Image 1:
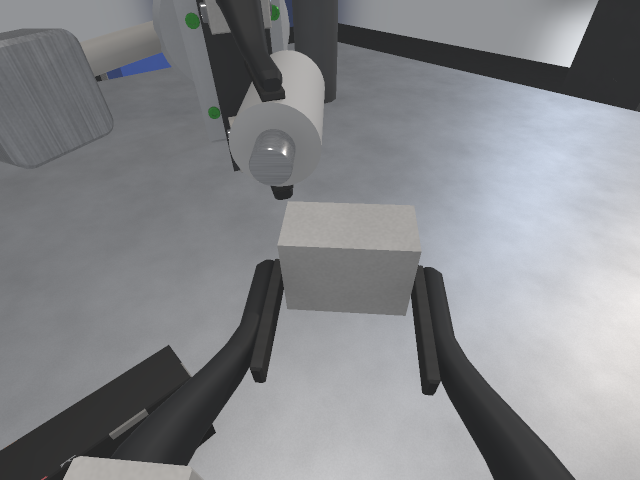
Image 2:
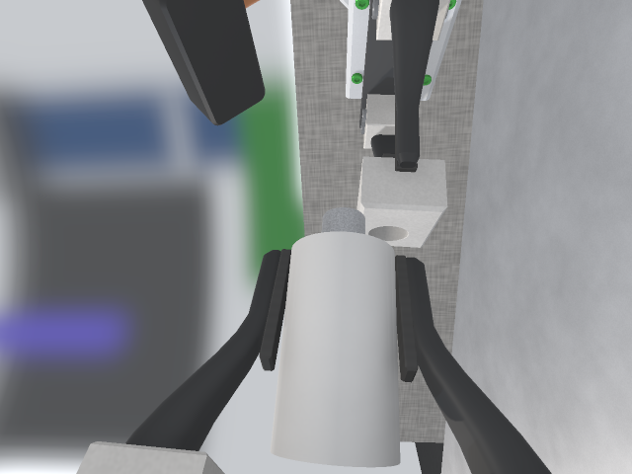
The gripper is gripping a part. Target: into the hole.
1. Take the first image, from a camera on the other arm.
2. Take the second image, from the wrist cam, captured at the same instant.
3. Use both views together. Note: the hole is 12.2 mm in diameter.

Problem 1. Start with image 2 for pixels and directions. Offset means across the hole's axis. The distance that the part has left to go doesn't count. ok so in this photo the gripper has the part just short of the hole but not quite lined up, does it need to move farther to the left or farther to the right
farther to the right
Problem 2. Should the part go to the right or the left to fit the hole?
It should go to the right.
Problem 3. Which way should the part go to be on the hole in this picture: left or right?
right
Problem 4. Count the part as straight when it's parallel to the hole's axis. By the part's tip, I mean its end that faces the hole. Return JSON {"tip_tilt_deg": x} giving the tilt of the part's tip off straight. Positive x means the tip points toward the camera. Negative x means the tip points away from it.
{"tip_tilt_deg": -3.1}
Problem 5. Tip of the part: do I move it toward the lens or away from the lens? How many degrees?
Toward the lens, 3.1°
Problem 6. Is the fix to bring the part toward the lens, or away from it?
Away from the lens, 24.4 mm.
